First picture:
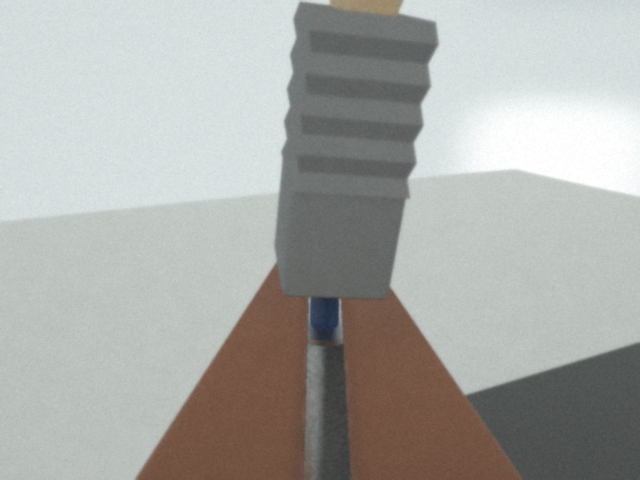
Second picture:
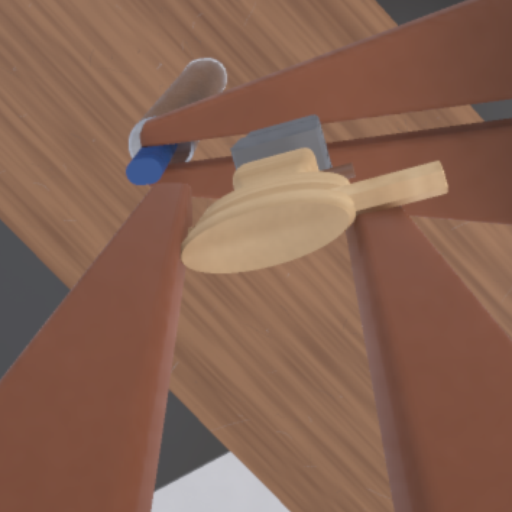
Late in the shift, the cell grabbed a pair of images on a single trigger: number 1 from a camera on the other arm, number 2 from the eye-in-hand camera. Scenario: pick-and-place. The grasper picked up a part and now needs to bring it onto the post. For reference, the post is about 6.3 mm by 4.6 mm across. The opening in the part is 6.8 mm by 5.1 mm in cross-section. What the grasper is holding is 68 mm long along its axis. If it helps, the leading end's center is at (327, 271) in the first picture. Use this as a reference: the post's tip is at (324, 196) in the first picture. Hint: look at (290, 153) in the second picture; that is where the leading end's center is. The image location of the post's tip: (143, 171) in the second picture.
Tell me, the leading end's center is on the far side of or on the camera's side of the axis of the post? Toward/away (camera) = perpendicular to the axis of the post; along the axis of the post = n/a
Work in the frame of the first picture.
camera's side
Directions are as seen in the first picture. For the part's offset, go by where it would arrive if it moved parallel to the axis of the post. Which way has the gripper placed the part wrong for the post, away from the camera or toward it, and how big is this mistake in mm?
Toward the camera, 25.4 mm.
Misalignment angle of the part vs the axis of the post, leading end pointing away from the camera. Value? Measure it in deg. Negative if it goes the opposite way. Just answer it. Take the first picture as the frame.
-2
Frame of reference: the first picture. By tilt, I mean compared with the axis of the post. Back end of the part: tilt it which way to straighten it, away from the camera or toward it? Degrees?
Toward the camera, 2°
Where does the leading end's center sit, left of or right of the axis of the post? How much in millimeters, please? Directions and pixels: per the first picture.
right, 0.3 mm
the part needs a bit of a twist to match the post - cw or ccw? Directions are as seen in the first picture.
cw
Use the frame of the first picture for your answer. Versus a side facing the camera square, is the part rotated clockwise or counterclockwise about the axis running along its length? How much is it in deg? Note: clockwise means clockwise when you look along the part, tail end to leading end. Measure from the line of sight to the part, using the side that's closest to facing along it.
counterclockwise, 12°
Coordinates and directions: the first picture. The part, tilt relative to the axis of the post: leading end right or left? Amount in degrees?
left, 7°
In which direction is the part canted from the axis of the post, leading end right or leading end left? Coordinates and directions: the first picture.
left
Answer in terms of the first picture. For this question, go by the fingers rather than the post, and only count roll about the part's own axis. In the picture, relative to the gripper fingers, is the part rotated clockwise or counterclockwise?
It's rotated counterclockwise.
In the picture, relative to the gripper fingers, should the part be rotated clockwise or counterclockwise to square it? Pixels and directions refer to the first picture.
It should be rotated clockwise.
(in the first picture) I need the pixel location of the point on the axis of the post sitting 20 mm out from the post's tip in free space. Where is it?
(325, 54)
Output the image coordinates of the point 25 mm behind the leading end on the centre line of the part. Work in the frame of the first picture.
(360, 26)
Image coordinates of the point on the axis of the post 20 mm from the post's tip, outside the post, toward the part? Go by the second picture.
(122, 204)
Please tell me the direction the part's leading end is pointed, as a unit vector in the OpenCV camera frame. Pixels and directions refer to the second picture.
[0.07, -0.15, 0.99]
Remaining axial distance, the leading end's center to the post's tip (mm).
0.8 mm
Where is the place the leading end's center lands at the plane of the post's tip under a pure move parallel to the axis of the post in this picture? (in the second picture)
(290, 152)
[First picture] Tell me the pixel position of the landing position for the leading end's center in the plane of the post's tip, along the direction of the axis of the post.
(327, 278)
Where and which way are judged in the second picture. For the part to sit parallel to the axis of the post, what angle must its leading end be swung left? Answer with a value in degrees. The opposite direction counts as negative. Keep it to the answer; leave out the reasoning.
2
